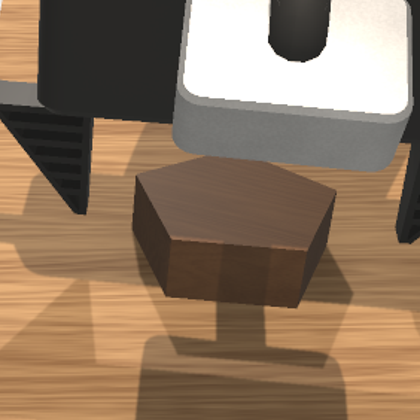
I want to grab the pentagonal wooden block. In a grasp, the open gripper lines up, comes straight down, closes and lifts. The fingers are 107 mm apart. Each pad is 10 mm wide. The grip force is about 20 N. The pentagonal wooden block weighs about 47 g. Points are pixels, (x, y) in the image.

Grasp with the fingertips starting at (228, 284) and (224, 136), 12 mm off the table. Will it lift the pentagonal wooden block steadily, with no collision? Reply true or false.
true
